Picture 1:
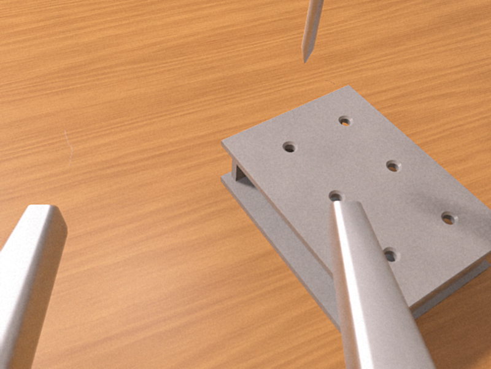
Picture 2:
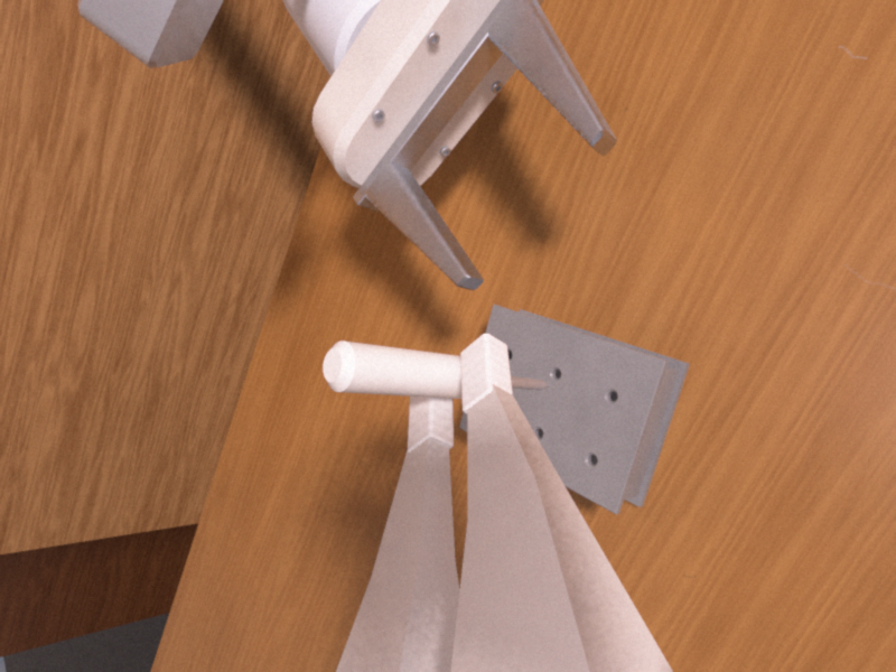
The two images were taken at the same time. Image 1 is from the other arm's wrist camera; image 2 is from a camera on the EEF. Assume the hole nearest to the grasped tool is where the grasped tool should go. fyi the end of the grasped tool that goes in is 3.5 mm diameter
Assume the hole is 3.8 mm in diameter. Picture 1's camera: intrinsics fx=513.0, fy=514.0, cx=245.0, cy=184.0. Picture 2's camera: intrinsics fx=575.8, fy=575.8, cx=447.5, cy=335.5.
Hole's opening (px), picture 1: [290, 146]
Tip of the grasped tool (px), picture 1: [304, 62]
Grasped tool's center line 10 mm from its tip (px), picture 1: [310, 33]
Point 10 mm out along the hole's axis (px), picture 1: [293, 125]
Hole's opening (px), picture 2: [611, 396]
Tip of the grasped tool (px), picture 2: [549, 385]
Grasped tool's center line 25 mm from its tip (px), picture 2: [498, 381]
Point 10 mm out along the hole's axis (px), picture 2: [597, 396]
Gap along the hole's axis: 38.3 mm
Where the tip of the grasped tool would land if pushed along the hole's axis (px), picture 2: [607, 387]
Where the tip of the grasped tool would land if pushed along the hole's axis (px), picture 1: [288, 154]
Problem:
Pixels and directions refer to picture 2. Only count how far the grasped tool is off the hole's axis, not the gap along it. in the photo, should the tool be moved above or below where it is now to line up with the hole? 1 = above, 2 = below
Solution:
2
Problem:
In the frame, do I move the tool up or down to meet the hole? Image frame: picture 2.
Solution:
down
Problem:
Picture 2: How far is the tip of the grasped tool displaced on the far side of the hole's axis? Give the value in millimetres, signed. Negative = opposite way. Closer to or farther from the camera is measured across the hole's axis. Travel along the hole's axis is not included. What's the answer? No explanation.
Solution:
+1.6
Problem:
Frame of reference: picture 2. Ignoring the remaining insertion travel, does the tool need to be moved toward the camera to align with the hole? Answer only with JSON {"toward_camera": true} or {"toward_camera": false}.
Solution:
{"toward_camera": true}
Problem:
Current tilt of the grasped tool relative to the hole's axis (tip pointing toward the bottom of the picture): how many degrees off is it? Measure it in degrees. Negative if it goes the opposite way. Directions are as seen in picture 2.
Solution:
+2
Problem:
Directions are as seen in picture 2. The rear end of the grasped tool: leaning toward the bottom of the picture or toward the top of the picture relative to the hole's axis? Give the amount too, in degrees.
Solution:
2° up
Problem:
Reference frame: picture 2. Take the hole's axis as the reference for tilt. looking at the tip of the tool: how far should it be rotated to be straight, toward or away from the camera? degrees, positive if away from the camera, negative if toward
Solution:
+2°
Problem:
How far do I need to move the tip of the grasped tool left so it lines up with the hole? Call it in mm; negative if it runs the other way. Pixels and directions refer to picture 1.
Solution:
0.0
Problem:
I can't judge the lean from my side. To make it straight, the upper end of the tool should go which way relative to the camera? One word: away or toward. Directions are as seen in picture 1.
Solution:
away
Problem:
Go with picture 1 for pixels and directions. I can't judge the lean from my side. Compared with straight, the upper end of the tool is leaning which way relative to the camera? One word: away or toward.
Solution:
toward
